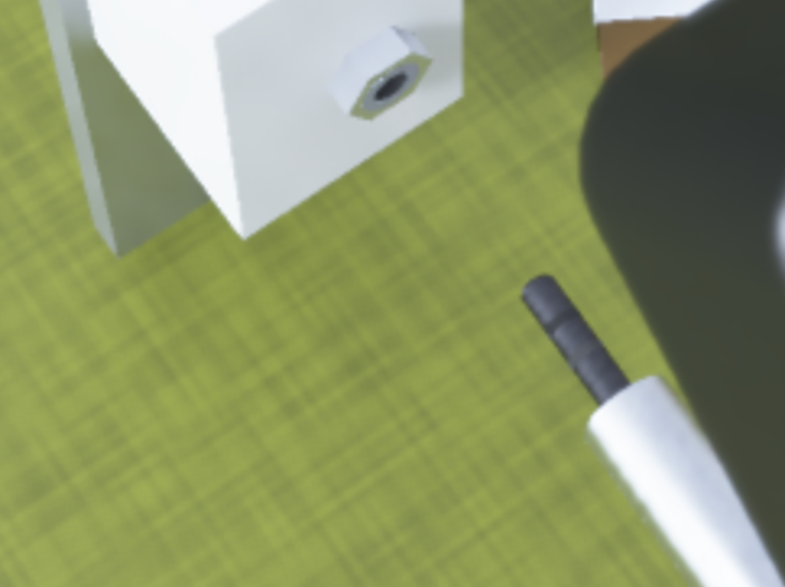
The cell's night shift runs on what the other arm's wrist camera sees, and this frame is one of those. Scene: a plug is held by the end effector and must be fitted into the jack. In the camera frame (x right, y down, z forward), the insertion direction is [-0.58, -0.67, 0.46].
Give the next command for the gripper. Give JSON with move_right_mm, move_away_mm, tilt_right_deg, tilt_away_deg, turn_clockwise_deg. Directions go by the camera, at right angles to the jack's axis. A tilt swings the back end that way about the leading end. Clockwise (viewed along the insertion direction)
{"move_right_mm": 0.8, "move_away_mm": -0.7, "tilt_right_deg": 2, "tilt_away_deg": 3, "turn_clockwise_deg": 0}
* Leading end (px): x=534, y=283
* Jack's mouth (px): x=390, y=86
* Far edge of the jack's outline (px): x=395, y=92
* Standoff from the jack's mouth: 23 mm
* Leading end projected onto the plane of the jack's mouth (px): x=385, y=94
